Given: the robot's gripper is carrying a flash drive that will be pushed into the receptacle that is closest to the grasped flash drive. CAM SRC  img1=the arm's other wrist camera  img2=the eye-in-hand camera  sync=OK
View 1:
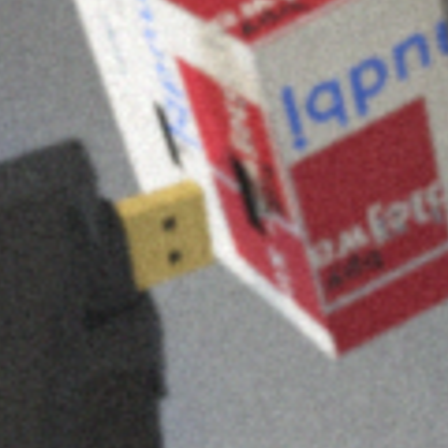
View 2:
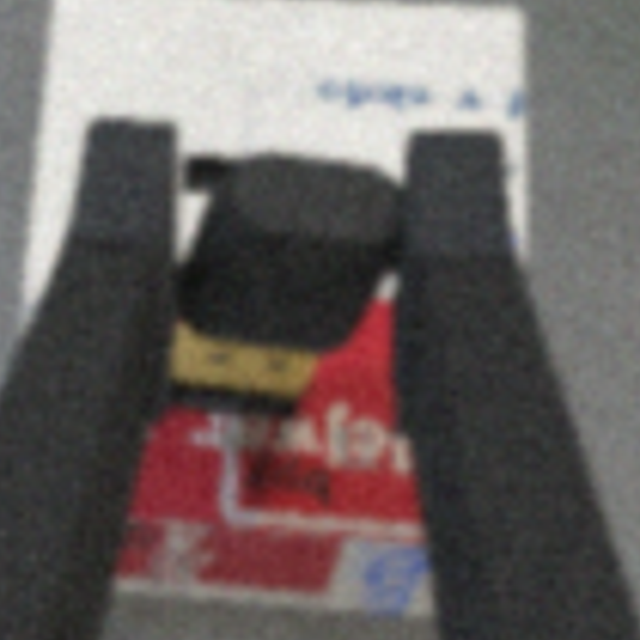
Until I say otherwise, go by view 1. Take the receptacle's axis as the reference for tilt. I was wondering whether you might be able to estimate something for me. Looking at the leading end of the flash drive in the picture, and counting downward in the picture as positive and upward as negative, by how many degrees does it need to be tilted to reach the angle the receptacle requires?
-8.2°
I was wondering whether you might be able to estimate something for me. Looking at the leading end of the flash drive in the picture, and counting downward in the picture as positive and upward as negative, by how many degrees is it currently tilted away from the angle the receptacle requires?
+8.2°
